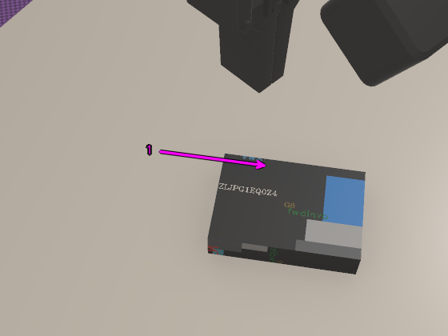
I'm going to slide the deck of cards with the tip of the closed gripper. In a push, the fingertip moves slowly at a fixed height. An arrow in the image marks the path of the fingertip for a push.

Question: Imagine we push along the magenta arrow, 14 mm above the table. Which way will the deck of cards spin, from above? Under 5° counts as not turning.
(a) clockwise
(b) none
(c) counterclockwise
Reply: a
